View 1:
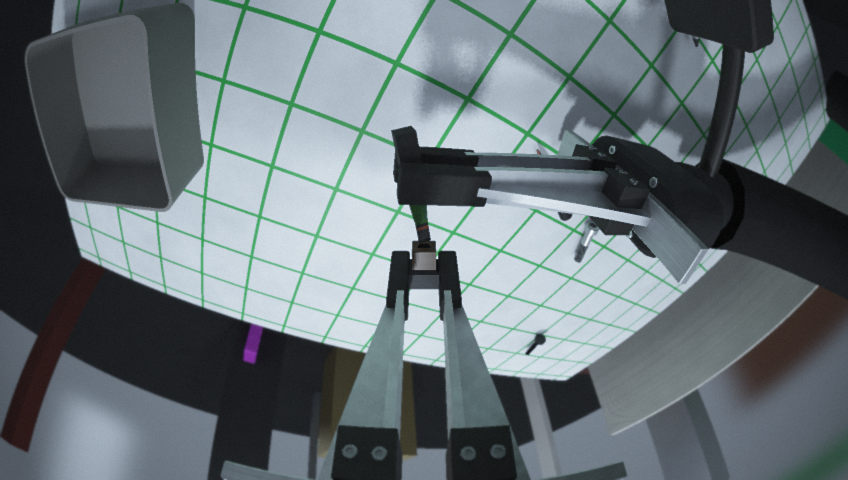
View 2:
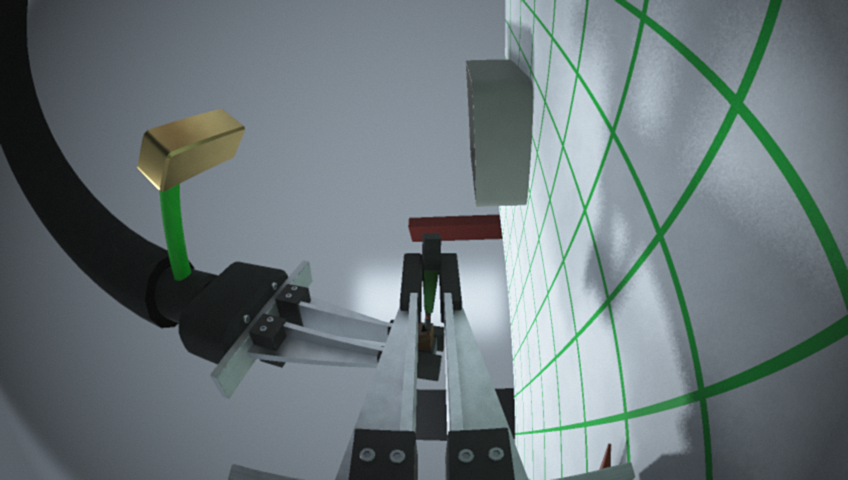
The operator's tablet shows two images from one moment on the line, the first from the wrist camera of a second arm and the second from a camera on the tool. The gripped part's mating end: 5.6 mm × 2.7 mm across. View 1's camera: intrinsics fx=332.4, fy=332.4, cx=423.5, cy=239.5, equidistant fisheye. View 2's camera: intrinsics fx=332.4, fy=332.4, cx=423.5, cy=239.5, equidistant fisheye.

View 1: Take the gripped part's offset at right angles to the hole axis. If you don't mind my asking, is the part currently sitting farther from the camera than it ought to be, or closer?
farther
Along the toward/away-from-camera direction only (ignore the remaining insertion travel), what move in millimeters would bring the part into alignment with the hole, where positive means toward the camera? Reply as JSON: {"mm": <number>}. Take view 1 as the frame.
{"mm": 1.7}
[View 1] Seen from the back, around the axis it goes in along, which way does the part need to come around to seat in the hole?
Clockwise
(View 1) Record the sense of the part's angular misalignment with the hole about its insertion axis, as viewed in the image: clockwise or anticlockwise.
anticlockwise
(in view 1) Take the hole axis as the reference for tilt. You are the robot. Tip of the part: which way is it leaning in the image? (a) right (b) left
a
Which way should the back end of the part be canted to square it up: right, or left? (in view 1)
It should be canted right.
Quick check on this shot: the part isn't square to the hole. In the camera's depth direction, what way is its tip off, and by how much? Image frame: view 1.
Toward the camera, 3°
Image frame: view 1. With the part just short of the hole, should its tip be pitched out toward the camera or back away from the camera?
Back away from the camera
